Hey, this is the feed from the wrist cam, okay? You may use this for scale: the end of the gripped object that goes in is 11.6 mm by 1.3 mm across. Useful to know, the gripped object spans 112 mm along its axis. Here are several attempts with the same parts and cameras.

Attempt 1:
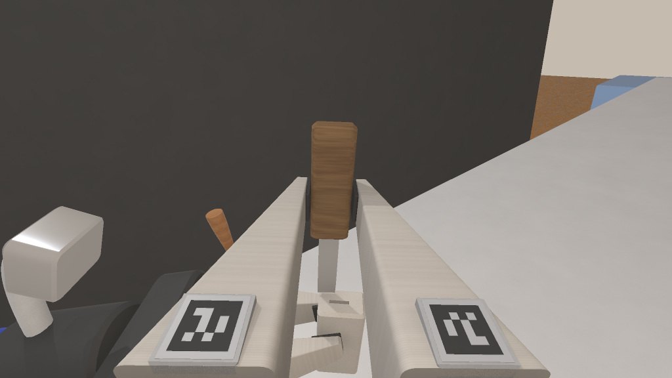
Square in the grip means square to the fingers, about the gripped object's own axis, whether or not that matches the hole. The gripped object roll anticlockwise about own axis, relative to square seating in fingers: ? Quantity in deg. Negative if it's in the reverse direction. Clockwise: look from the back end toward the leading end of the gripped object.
0
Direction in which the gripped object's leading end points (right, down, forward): [-0.05, 0.87, 0.49]

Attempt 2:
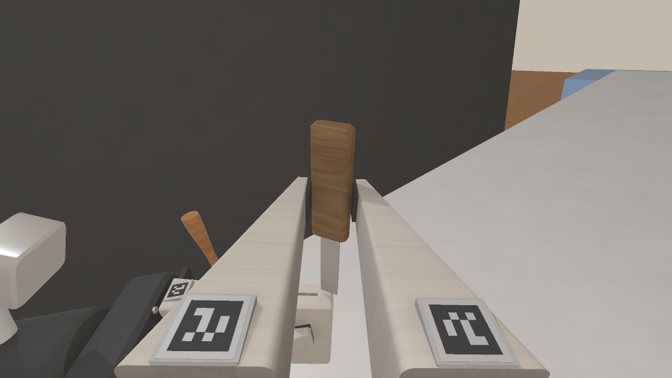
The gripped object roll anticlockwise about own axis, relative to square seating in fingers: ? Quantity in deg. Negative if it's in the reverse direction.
-23
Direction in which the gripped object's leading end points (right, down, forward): [-0.03, 0.87, 0.49]

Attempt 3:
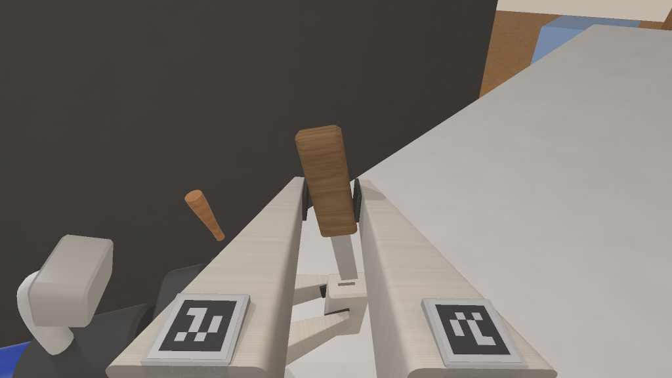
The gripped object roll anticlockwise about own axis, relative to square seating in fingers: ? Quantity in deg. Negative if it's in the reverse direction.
0
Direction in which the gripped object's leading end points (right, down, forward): [0.16, 0.79, 0.60]

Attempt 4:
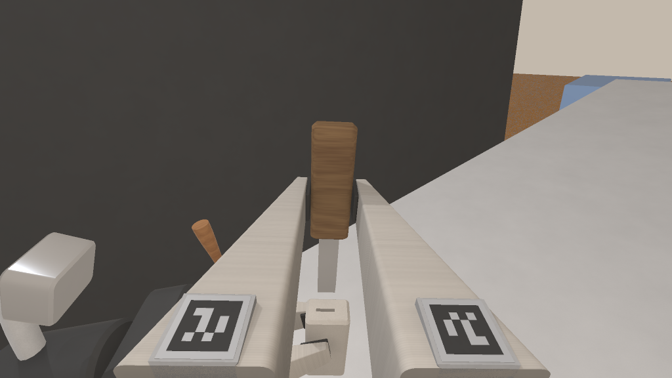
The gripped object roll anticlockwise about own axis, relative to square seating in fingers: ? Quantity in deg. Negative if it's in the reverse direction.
0
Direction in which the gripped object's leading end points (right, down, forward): [-0.05, 0.87, 0.49]

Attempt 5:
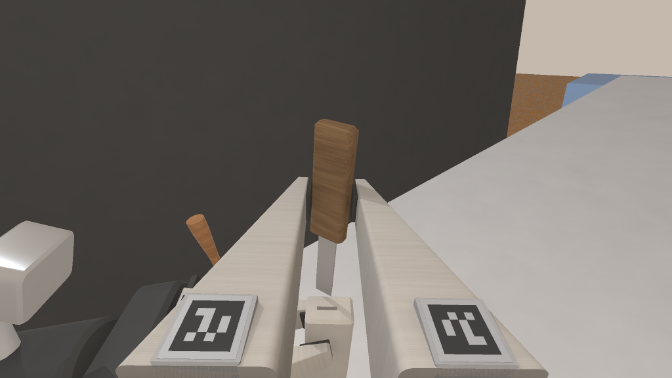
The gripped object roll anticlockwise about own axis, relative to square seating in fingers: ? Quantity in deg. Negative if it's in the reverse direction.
-32
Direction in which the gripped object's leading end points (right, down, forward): [-0.07, 0.87, 0.49]

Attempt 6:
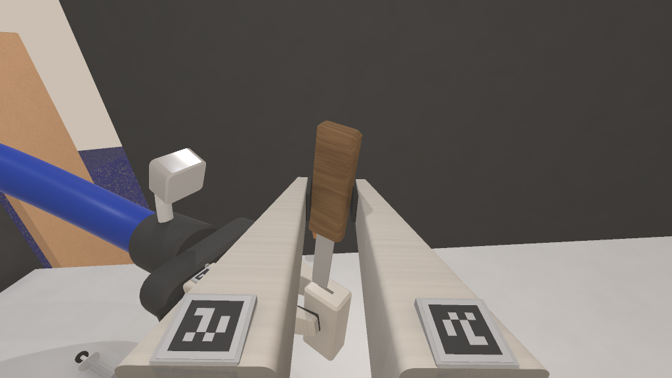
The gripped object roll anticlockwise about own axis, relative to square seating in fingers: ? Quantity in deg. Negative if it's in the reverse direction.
-29
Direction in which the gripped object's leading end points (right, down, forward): [-0.11, 0.83, 0.55]

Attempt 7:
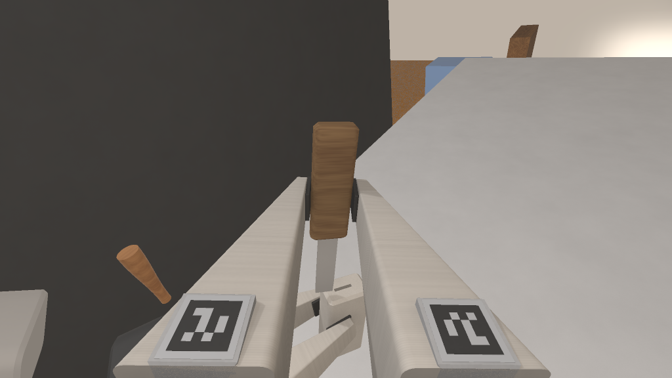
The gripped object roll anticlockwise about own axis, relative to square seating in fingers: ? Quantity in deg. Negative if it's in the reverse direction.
11
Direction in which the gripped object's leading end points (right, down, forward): [-0.07, 0.87, 0.49]
